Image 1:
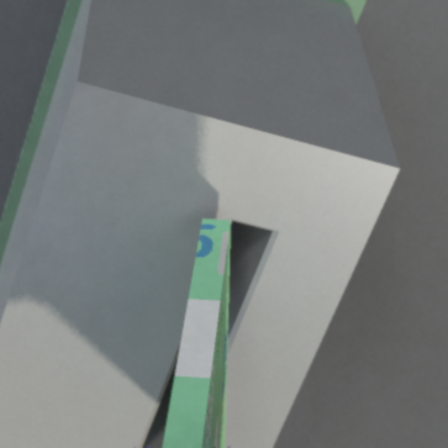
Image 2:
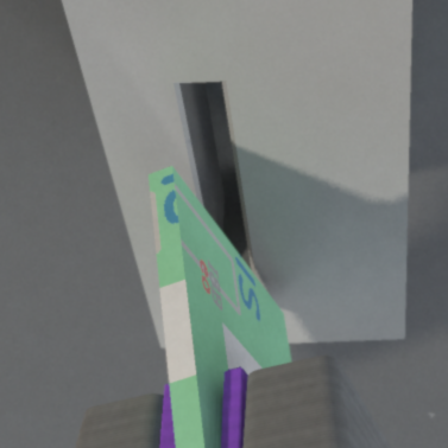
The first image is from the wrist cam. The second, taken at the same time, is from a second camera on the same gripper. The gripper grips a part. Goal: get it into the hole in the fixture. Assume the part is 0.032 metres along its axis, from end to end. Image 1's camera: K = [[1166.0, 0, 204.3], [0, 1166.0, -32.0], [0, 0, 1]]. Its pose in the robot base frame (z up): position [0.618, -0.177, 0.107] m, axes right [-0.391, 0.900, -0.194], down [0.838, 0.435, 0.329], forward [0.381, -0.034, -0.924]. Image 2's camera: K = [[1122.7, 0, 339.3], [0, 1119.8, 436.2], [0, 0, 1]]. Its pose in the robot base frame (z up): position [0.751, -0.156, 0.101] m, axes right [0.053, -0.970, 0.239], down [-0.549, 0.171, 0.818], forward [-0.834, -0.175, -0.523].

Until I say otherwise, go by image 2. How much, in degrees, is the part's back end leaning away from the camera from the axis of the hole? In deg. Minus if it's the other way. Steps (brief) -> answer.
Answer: Leading end at (222, 249)
10 mm back along its center line: (235, 345)
If it were straight, that would be at (218, 340)
The difference has a component of 4.9 px further from the camera
At about 7.2 px/mm, that's 4.9 / 7.2 = 0.7 mm
Its back end leans asin(0.7 / 10) = 4° that way, so its leading end points nearer to the camera
=> +4

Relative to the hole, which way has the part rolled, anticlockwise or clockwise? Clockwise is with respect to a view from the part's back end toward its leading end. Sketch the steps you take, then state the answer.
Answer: Across its leading end, its midline runs from (211, 253) to (233, 245)
Matched to the hole, that would run from (210, 251) to (234, 247)
So it's rolled about 17° anticlockwise
=> anticlockwise

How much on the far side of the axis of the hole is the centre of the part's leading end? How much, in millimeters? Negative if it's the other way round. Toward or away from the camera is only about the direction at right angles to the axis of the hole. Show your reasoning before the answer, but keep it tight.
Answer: Image 2: leading end at (222, 249), hole at (220, 200)
Image 1: leading end at (214, 356), hole at (202, 351)
Let g be the gap along the axis, d the offset away from image 2's camera, and s the offset to the right in image 2
s ≈ 0.4 mm
In image 2 it looks 4.2 mm out along the axis: 0.72 g + 0.69 d = 4.2
In image 1 it looks 0.4 mm out along the axis: 0.67 g - 0.66 d - 0.35 s = 0.4
Solving: g = 3.4 mm, d = 2.6 mm
=> +2.6

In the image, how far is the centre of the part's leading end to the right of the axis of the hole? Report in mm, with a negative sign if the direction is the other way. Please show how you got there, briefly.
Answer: Leading end at (222, 249), hole at (220, 200)
Gap along the axis ≈ 3.4 mm
Pushed straight in, it lands at (224, 220)
Its miss has a component of 4.4 px to the right
Scale that way ≈ 11.39 px/mm
Offset = 4.4 / 11.39 = 0.4 mm
=> +0.4
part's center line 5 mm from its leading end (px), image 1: (208, 397)
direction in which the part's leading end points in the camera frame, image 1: [0.08, -0.28, 0.96]
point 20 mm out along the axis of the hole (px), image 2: (211, 388)
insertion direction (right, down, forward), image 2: [-0.02, -0.85, 0.53]
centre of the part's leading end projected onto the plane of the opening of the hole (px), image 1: (213, 327)

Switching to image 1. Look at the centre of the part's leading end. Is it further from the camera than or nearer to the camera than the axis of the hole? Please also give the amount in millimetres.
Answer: nearer, 2.4 mm

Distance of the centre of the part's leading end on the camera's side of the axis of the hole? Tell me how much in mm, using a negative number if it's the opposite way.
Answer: +2.4
